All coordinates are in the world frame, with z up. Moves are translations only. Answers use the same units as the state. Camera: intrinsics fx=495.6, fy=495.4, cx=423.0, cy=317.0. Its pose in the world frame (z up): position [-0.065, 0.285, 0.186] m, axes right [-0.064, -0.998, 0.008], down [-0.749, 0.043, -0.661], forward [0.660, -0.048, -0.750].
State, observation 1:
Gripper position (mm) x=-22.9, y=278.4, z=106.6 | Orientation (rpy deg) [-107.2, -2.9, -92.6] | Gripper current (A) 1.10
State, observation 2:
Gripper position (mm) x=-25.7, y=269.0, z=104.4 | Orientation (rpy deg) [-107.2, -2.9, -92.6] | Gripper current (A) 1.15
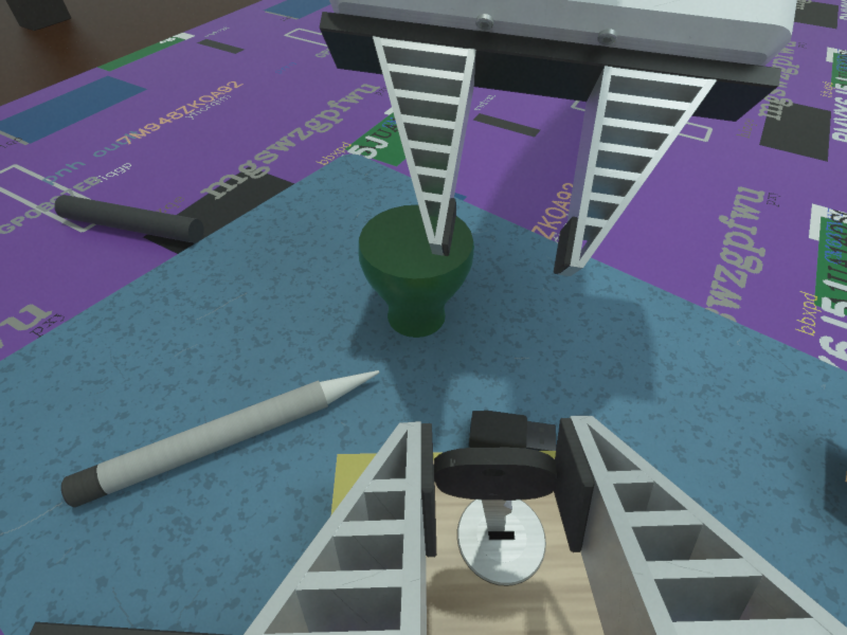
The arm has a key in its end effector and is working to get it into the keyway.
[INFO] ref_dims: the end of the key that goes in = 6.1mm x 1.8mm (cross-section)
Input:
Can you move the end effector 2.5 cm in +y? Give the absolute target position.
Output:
x=-25.7, y=294.0, z=104.4

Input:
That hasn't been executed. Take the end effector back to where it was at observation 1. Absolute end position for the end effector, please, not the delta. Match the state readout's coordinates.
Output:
x=-22.9, y=278.4, z=106.6

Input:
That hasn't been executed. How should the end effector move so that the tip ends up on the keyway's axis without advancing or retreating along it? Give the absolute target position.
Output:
x=-27.4, y=268.9, z=104.4
